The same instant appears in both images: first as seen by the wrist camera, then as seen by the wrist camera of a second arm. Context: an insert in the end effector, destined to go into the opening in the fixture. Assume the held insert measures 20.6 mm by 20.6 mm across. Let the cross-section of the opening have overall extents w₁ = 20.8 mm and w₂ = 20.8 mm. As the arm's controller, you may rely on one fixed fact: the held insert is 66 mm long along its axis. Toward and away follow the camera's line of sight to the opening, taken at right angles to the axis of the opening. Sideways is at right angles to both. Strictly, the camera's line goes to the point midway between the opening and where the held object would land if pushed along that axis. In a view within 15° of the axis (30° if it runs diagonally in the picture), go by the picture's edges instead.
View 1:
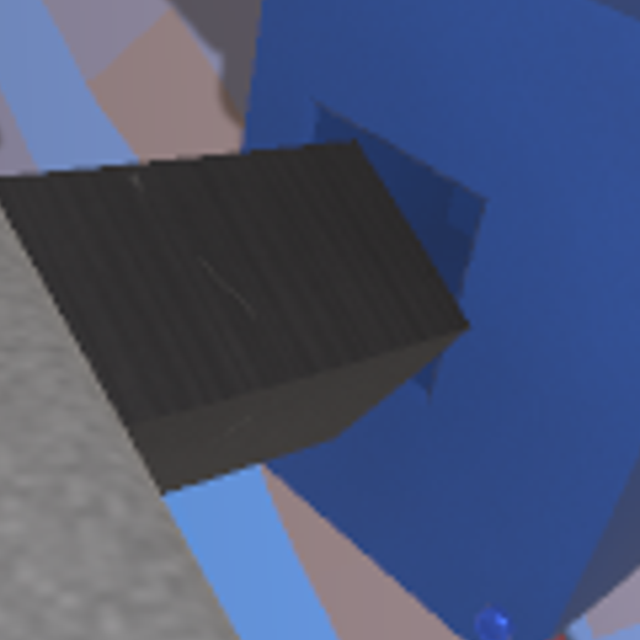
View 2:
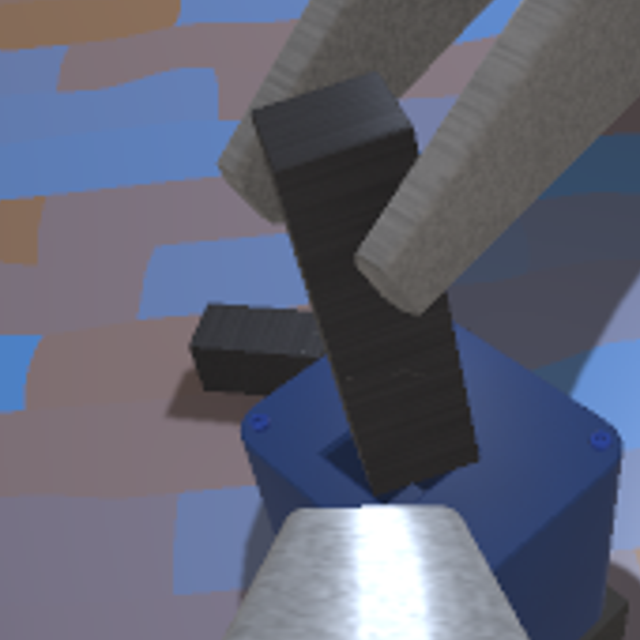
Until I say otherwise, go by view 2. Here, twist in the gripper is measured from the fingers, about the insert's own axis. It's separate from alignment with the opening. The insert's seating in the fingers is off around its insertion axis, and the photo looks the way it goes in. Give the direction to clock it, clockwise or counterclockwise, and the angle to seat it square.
counterclockwise, 27°

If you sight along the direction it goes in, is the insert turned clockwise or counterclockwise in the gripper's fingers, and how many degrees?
Clockwise, 27 degrees

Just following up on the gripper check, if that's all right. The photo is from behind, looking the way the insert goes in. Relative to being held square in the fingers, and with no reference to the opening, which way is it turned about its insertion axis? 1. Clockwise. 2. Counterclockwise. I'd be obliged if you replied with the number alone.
1

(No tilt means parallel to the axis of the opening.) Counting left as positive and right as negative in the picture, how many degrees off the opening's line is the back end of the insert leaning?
5°

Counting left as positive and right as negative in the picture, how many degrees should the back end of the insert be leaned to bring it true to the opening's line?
-5°

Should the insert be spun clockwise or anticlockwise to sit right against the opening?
anticlockwise

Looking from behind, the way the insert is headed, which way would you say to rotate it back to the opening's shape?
Counterclockwise.

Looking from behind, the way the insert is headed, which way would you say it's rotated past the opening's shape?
Clockwise.

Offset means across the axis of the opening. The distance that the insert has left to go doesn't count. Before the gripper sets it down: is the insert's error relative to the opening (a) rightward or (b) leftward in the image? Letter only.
a

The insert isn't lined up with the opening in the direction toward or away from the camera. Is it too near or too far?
Too near

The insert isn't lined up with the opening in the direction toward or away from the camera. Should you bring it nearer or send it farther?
Farther

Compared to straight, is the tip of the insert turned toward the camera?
Yes

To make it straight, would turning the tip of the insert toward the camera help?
No
